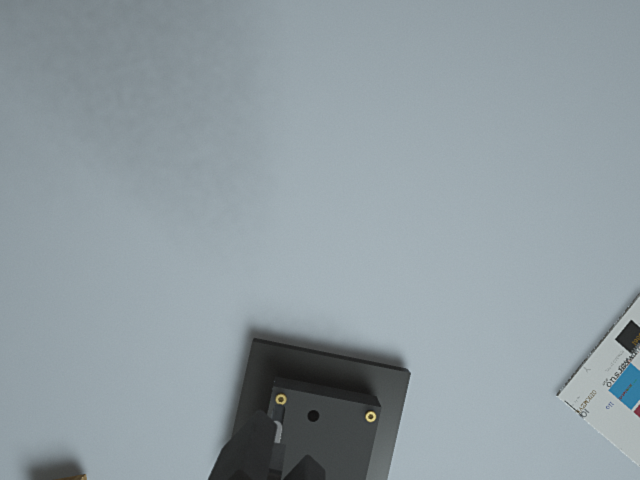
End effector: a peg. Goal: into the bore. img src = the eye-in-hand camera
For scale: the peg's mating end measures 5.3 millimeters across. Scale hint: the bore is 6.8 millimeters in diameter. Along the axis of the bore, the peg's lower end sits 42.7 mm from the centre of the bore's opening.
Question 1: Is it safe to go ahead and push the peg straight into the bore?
No. Swing the peg's back end 2° right, pivoting on its tip. Move the peg 17 mm right and 25 mm to the far side. Then slide it straight in.
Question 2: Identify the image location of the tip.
[279, 409]
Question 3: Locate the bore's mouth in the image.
[313, 415]
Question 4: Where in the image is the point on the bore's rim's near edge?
[313, 409]
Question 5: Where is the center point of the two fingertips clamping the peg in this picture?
[273, 460]
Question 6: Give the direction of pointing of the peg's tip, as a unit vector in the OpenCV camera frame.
[-0.01, 0.01, 1.00]
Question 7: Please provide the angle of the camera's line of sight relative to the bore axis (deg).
28
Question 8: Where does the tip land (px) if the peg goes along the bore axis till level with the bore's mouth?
[284, 371]
